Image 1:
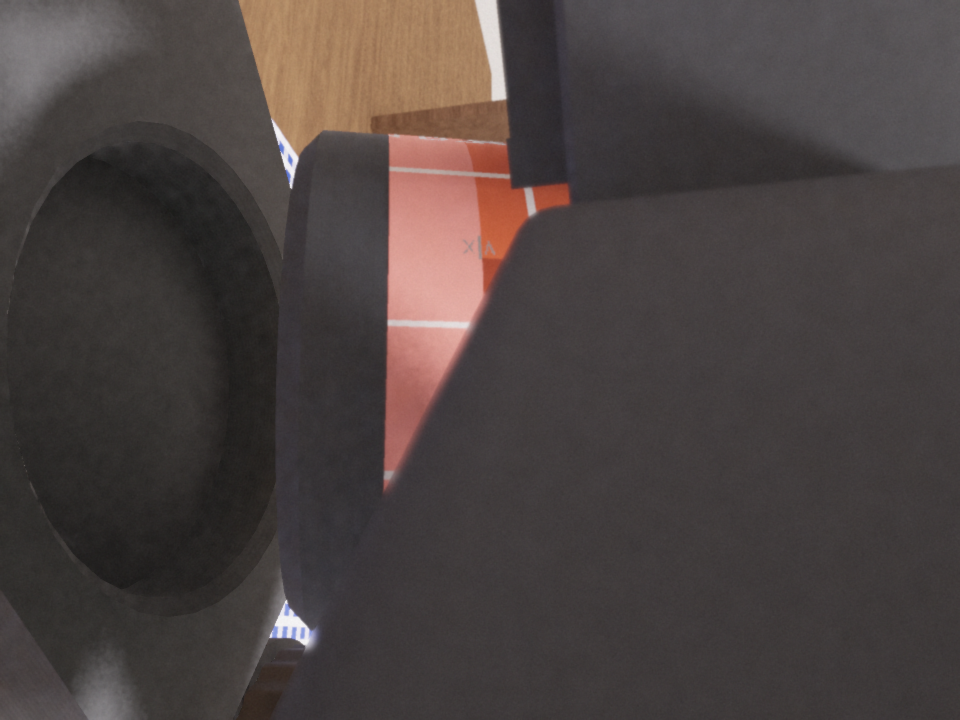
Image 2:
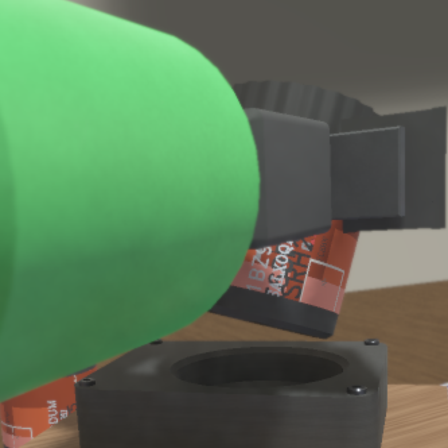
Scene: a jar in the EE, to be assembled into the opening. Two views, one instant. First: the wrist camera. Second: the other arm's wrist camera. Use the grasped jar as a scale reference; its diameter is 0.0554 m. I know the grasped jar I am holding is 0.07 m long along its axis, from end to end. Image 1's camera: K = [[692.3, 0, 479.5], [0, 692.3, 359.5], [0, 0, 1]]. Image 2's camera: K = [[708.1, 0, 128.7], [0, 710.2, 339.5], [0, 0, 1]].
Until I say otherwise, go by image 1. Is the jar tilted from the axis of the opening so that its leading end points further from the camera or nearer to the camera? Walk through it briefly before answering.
If it were straight, the jar would be seen about 66° from end-on
It's seen about 85° from end-on
Its rear end leans 85 - 66 = 19° further from the camera, so its leading end points nearer to the camera
Answer: nearer
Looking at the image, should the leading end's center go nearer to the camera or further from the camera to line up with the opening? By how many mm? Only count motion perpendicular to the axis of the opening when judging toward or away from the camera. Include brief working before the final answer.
Image 1: leading end at (306, 377), opening at (204, 367)
Image 2: leading end at (248, 321), opening at (257, 364)
Let g be the gap along the axis, d the offset away from image 1's camera, and s the offset downward in image 1
s ≈ 2.1 mm
In image 1 it looks 10.9 mm out along the axis: 0.85 g + 0.52 d - 0.01 s = 10.9
In image 2 it looks -2.4 mm across the axis (right is positive): 0.66 d + 0.75 s = -2.4
Solving: g = 16.5 mm, d = -6.0 mm
Answer: further, 6.0 mm
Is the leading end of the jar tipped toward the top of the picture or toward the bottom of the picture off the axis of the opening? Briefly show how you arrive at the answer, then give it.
Leading end at (306, 377)
10 mm back along its center line: (392, 379)
If it were straight, that would be at (388, 372)
The difference has a component of 7.8 px toward the bottom of the picture
At about 8.56 px/mm, that's 7.8 / 8.56 = 0.9 mm
Its rear end leans asin(0.9 / 10) = 5° that way, so its leading end points toward the top of the picture
Answer: up
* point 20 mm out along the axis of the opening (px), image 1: (351, 356)
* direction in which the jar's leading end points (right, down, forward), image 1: [-0.99, -0.02, -0.15]
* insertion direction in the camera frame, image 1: [-0.98, 0.07, 0.17]
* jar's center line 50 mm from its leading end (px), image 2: (285, 173)
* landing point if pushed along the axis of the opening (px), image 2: (250, 369)
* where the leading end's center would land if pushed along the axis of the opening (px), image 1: (178, 386)
